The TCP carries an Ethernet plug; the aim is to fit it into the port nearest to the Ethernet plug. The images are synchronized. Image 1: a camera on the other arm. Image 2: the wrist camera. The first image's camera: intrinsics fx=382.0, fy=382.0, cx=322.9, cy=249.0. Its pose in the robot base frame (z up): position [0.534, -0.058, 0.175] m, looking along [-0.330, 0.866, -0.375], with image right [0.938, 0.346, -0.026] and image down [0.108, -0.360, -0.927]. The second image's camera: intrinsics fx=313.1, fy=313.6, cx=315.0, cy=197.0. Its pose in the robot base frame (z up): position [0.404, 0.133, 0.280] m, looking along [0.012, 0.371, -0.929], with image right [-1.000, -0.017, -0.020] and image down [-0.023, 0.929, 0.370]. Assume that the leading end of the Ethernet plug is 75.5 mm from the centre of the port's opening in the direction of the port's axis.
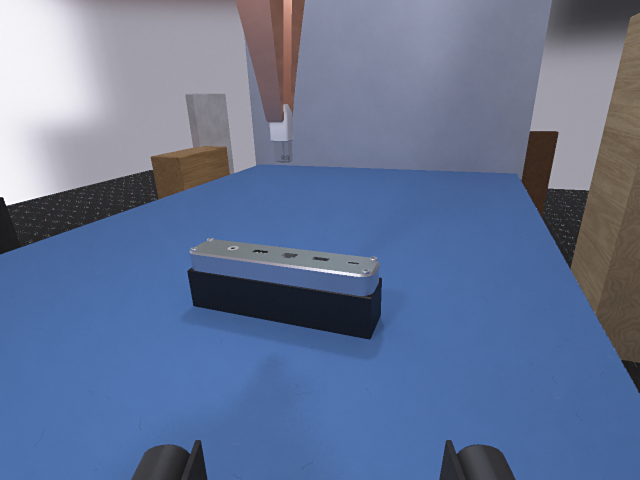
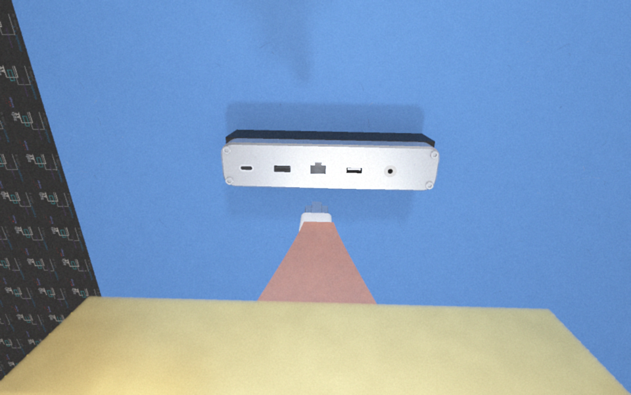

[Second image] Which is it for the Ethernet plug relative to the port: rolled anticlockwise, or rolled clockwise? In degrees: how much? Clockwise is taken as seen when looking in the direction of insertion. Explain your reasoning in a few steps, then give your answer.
Across its tip, its midline runs from (305, 210) to (327, 211)
Matched to the port, that would run from (305, 210) to (327, 211)
So it's rolled about 0°
Final answer: 0°
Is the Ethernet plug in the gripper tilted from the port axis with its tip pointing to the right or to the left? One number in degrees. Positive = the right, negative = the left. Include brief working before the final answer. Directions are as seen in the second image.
Tip at (316, 211)
10 mm back along its center line: (316, 219)
If it were straight, that would be at (316, 219)
The difference has a component of 0.0 px to the left
At about 2.01 px/mm, that's 0.0 / 2.01 = 0.0 mm
Its rear end leans asin(0.0 / 10) = 0° that way
Final answer: 0
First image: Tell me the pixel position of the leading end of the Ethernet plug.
(283, 161)
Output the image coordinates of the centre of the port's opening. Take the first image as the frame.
(289, 255)
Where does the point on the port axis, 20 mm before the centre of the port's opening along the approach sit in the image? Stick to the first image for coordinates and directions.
(288, 232)
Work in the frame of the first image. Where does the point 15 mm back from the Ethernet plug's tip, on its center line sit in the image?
(282, 140)
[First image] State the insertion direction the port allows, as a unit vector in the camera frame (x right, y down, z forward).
[0.03, 0.93, 0.37]
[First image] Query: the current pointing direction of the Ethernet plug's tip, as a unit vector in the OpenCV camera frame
[0.02, 0.93, 0.37]
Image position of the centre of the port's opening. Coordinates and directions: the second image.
(318, 169)
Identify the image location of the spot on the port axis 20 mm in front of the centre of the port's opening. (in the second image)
(317, 178)
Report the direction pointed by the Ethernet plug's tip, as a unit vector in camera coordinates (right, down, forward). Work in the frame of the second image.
[0.02, -0.37, 0.93]
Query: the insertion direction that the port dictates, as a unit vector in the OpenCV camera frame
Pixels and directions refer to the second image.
[0.02, -0.37, 0.93]
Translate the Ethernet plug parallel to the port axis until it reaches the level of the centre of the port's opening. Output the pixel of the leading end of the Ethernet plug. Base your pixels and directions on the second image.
(318, 169)
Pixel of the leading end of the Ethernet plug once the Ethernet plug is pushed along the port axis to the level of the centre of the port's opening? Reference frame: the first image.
(289, 255)
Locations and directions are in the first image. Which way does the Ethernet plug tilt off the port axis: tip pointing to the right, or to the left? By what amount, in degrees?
0°
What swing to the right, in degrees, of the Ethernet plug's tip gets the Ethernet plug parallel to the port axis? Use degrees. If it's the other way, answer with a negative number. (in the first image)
0
